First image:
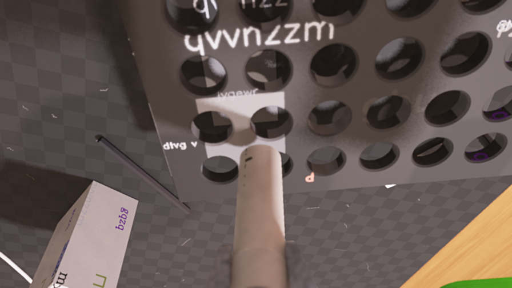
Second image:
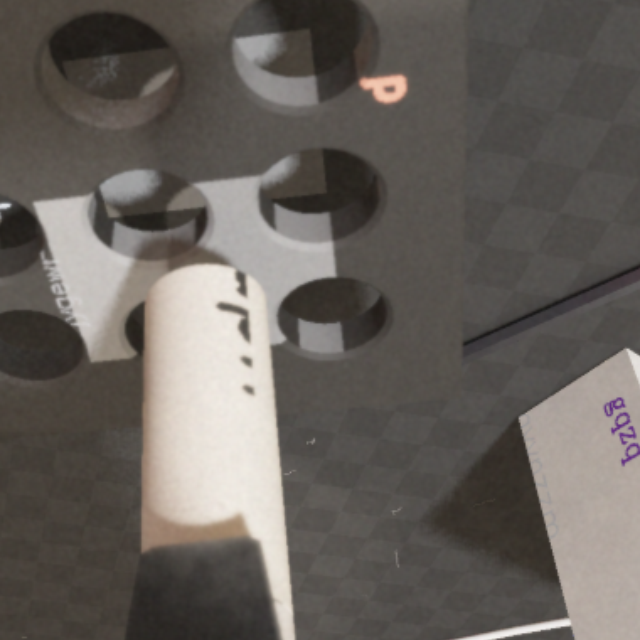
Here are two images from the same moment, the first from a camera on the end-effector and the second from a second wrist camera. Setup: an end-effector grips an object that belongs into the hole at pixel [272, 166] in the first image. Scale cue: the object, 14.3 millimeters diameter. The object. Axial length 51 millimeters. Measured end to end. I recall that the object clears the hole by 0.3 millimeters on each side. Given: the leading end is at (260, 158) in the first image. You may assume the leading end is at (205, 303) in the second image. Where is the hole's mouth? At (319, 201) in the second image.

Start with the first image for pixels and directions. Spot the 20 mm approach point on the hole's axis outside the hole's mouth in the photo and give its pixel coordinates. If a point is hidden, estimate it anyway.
(277, 205)
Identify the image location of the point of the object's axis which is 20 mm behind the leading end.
(259, 204)
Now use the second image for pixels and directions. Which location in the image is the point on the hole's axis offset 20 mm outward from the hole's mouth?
(330, 322)
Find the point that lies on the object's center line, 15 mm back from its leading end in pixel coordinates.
(209, 407)
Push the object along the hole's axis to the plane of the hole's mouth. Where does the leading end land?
(206, 243)
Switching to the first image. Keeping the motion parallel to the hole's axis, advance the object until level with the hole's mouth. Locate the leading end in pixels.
(258, 139)
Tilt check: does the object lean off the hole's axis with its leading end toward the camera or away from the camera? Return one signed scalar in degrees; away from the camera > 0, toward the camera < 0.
-1.6
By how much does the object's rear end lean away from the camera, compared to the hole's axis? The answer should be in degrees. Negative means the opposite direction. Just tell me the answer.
1.6
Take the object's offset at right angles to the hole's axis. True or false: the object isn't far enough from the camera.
True
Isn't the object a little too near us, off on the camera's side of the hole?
Yes
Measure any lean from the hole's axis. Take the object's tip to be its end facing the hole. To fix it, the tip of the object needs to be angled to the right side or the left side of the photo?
It needs to be angled to the left side.
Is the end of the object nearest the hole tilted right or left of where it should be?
right
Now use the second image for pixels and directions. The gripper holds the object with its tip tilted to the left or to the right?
The tip is tilted to the left.
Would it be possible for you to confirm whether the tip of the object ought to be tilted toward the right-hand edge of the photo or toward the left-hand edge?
It ought to be tilted toward the right-hand edge.
